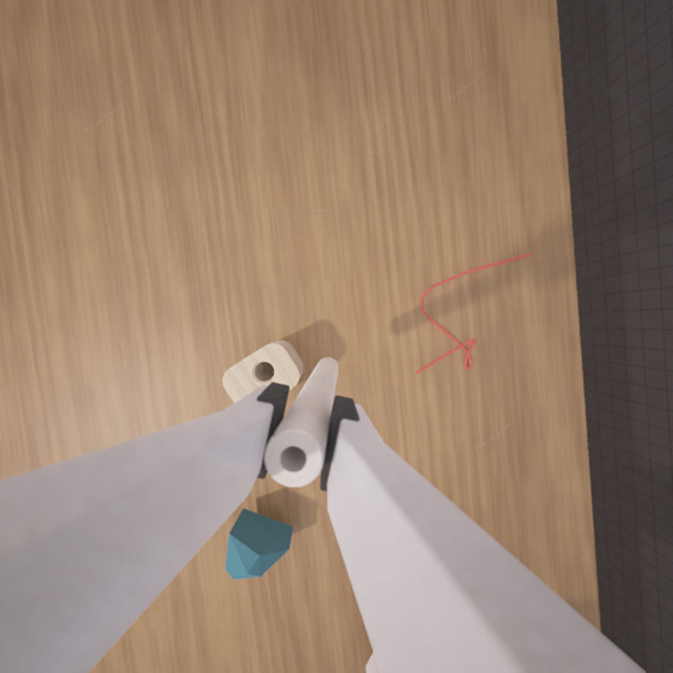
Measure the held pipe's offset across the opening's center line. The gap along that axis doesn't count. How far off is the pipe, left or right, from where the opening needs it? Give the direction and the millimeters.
42.5 mm right

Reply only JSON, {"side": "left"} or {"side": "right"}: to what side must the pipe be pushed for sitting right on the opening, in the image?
{"side": "left"}

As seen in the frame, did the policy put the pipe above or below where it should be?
Above

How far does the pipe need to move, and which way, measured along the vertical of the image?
5.6 mm toward the bottom

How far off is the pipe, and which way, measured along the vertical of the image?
5.6 mm toward the top

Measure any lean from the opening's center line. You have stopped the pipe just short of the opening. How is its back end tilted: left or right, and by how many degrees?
Left, 4°

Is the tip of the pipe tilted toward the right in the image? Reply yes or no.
yes

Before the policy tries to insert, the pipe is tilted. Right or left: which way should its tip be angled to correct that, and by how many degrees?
Left, 4 degrees
